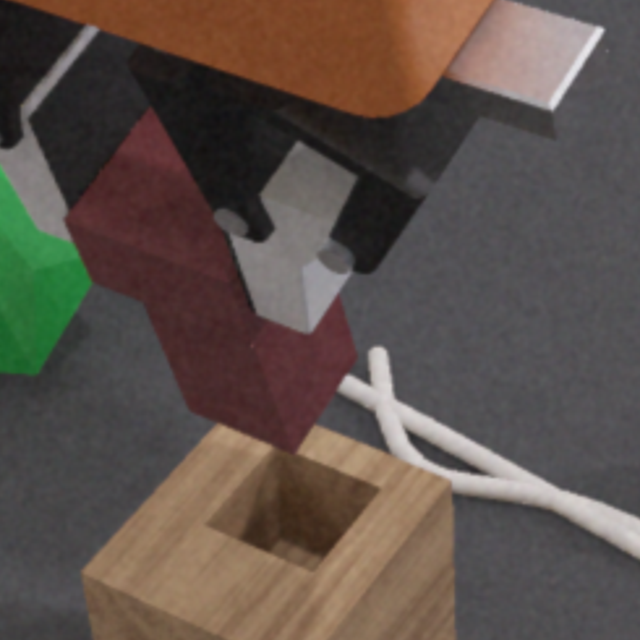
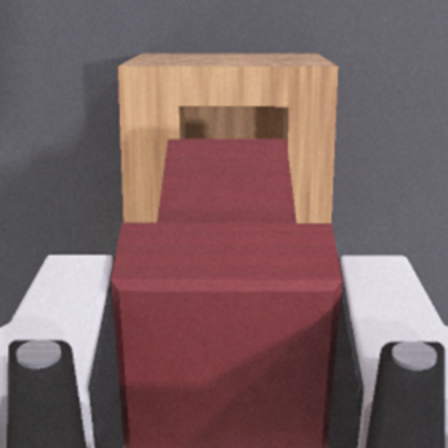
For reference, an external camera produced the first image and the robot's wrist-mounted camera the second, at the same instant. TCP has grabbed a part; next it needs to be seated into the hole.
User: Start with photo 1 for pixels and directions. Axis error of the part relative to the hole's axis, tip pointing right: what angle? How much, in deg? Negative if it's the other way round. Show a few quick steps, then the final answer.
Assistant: Tip at (273, 384)
30 mm back along its center line: (233, 271)
If it were straight, that would be at (259, 236)
The difference has a component of 29.7 px left
At about 6.82 px/mm, that's 29.7 / 6.82 = 4.4 mm
Its rear end leans asin(4.4 / 30) = 8° that way, so its tip points right
Answer: +8

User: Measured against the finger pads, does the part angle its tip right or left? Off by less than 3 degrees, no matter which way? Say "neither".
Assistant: neither

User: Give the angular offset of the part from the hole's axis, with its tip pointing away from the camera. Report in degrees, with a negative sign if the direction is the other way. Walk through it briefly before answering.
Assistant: Tip at (273, 384)
30 mm back along its center line: (233, 271)
If it were straight, that would be at (259, 236)
The difference has a component of 27.5 px towards the camera
At about 4.3 px/mm, that's 27.5 / 4.3 = 6.4 mm
Its rear end leans asin(6.4 / 30) = 12° that way, so its tip points away from the camera
Answer: +12
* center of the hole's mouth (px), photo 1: (293, 506)
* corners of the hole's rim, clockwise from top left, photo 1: (274, 444), (382, 488), (313, 573), (203, 525)
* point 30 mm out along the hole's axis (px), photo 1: (281, 373)
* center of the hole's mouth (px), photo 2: (233, 162)
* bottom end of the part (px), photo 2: (226, 193)
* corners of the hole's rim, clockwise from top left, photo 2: (178, 105), (289, 106), (286, 216), (180, 215)
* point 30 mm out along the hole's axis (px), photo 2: (232, 190)
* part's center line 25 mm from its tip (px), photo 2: (226, 266)
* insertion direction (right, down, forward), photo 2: [0.02, -0.36, 0.93]
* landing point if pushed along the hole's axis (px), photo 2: (228, 167)
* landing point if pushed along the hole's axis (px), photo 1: (285, 508)
